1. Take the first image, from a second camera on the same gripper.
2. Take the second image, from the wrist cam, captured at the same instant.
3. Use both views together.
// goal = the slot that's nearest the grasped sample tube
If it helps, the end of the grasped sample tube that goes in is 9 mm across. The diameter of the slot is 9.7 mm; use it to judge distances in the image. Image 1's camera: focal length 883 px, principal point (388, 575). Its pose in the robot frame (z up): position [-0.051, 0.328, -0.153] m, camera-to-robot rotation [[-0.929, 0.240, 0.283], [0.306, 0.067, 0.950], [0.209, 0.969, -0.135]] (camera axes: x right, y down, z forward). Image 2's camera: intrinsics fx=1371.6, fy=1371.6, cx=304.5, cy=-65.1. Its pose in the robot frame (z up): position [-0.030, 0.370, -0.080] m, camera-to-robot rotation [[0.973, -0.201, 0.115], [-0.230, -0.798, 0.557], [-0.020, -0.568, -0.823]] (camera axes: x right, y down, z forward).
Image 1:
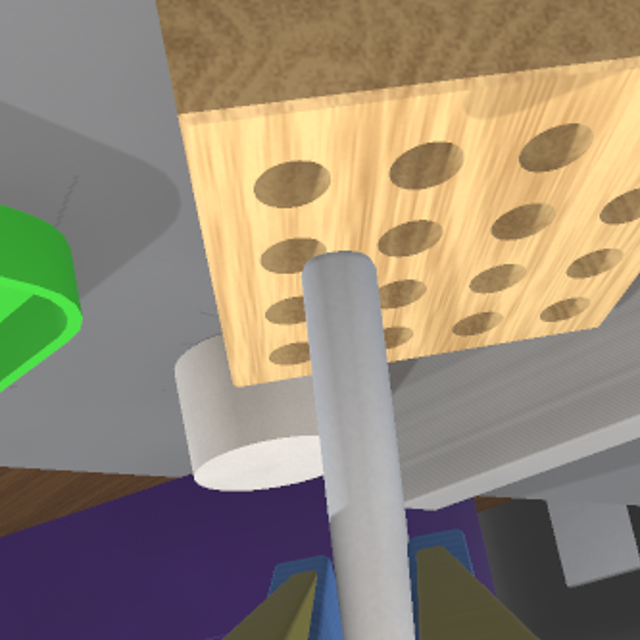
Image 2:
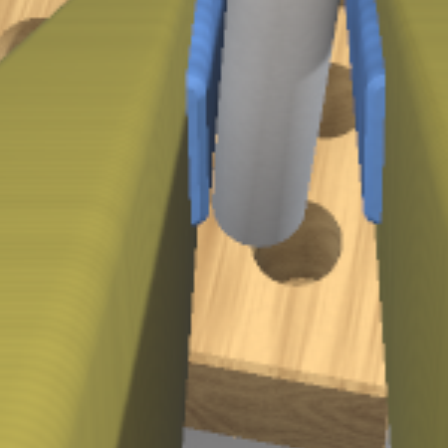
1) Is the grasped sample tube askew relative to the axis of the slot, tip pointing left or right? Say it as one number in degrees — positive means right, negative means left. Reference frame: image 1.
5
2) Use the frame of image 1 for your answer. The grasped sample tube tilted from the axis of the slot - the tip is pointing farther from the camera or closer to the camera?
closer
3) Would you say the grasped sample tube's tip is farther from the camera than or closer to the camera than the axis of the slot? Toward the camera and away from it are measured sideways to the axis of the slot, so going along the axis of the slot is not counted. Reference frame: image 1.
closer
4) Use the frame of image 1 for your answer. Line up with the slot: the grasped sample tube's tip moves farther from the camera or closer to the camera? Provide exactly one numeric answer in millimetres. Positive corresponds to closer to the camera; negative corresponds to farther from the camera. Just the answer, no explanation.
-1.8
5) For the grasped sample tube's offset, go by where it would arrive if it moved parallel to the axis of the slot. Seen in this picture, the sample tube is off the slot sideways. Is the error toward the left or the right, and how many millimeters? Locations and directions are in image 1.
Toward the right, 3.3 mm
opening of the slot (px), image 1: (292, 185)
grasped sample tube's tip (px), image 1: (337, 265)
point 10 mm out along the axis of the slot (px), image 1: (308, 260)
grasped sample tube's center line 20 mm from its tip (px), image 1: (357, 430)
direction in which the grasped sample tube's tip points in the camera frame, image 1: [-0.12, -0.99, 0.05]
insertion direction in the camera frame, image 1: [-0.21, -0.97, 0.14]
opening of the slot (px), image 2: (296, 241)
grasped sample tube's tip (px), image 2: (258, 209)
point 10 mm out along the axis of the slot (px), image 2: (294, 203)
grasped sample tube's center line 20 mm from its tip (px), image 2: (270, 98)
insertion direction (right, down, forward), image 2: [0.02, 0.57, 0.82]
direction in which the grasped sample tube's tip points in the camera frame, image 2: [-0.08, 0.63, 0.77]
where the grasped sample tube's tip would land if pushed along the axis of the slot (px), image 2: (264, 256)
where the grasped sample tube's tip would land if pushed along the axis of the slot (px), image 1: (317, 171)
